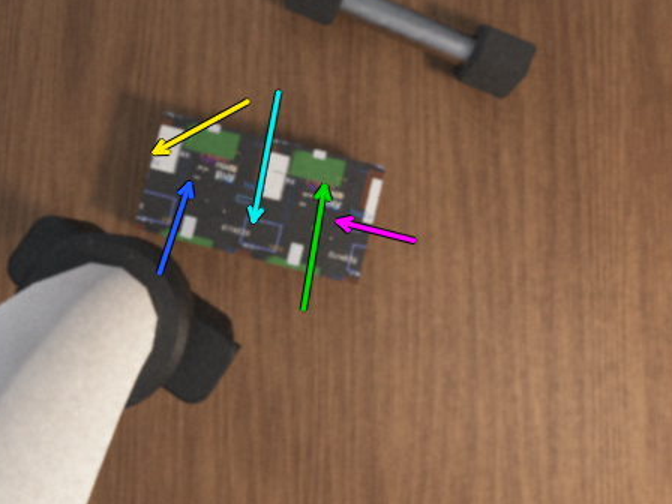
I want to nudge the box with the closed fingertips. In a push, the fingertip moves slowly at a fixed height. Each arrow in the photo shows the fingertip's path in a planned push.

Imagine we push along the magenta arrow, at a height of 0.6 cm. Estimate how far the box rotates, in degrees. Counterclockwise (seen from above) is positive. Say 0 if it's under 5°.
0
